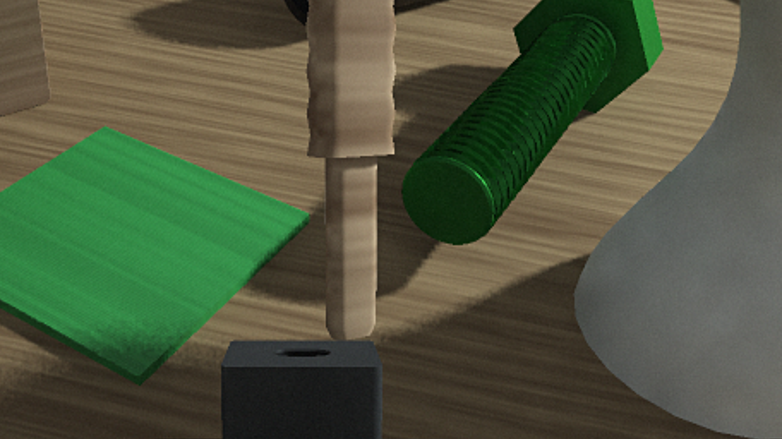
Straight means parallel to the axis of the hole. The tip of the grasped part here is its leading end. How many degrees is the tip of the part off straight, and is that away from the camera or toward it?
6°, away from the camera
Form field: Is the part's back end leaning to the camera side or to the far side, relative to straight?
The back end leans 6° to the camera side.
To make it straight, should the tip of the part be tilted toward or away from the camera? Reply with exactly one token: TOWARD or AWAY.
TOWARD
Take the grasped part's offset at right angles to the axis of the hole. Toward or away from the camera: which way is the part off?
Toward the camera
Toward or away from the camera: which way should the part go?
Away from the camera
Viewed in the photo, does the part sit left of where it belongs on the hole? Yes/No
No
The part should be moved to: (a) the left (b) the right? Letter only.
a
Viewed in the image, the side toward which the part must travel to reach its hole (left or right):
Left
